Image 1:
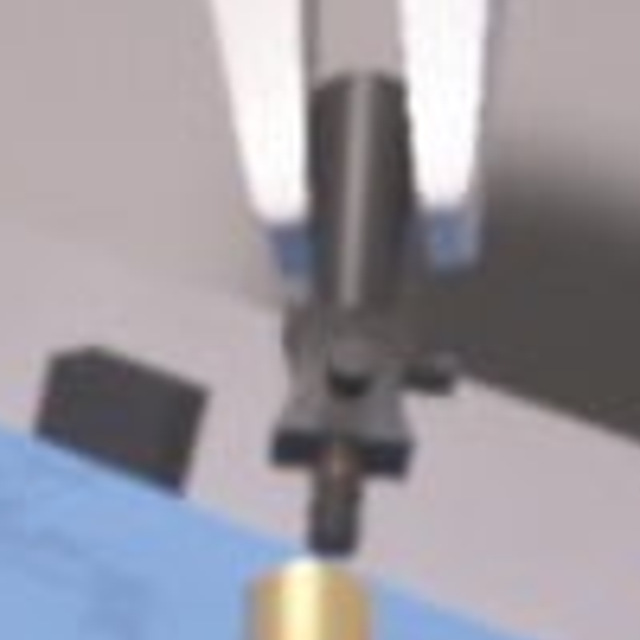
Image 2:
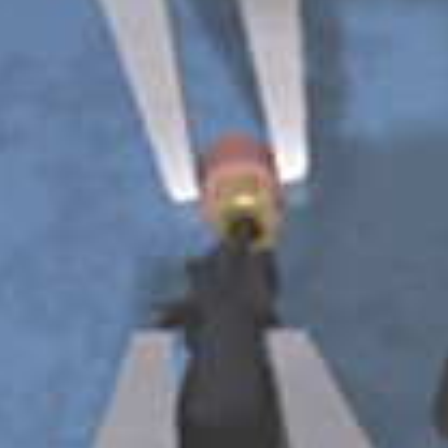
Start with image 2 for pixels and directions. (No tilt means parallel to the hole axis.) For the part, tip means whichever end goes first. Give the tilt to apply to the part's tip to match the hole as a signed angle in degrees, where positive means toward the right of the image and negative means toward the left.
-5°

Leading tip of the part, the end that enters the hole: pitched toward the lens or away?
Away

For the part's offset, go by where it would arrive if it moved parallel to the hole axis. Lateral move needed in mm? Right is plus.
2 mm

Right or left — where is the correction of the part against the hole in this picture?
Right

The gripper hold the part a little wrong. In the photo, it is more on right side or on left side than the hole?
Left side
